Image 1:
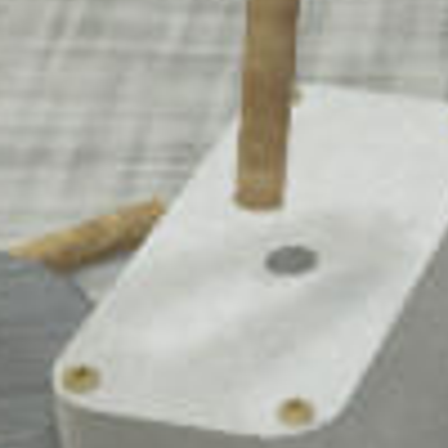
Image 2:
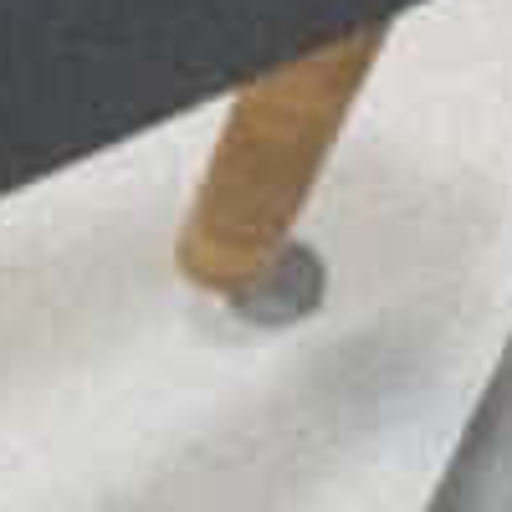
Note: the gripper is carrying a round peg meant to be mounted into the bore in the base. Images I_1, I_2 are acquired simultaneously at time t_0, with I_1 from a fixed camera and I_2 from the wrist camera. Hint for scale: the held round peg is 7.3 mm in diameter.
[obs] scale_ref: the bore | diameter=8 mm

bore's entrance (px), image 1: [291, 260]
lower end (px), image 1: [259, 202]
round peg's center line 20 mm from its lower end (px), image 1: [268, 74]
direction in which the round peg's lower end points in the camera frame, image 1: [-0.15, 0.88, 0.45]
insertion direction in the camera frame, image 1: [-0.03, 0.81, 0.58]
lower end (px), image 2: [226, 250]
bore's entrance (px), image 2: [276, 281]
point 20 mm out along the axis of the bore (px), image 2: [293, 183]
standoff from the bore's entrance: 12.0 mm
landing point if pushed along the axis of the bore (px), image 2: [221, 304]
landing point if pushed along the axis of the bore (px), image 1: [265, 271]
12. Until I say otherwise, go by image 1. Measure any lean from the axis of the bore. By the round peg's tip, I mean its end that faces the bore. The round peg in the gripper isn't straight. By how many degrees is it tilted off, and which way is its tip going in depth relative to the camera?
7°, tip toward the camera
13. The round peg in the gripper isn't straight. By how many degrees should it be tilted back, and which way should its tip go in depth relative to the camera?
7°, tip away from the camera
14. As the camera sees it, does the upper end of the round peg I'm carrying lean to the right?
Yes
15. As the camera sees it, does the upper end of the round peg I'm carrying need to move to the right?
No
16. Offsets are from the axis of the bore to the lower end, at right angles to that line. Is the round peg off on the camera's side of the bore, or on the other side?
the camera's side
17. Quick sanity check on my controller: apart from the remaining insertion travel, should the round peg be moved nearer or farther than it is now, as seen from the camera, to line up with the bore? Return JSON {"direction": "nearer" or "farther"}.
{"direction": "farther"}
